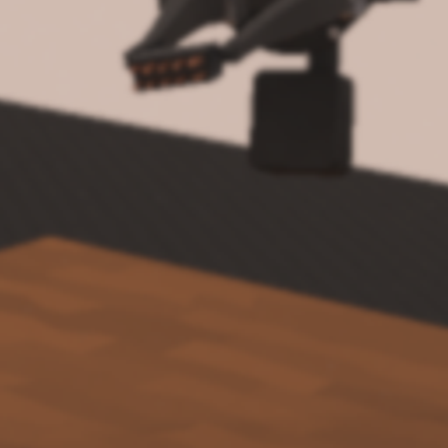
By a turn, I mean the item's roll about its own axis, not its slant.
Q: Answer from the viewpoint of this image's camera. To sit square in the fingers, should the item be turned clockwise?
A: yes
